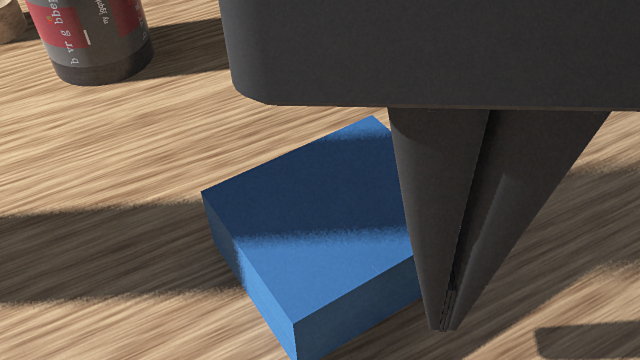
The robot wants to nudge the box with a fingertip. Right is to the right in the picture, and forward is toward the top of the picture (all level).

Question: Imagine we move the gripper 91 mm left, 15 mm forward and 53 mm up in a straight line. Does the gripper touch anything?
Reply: No.
